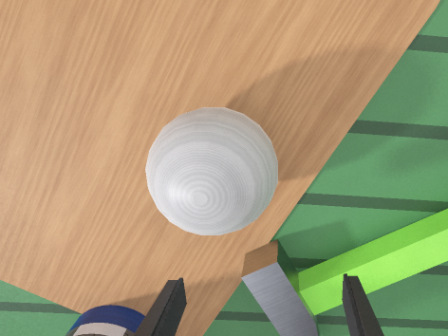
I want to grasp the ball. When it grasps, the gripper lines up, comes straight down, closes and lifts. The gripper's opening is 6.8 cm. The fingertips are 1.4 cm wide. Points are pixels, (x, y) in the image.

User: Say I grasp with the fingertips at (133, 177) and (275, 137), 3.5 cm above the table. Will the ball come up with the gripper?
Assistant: Yes
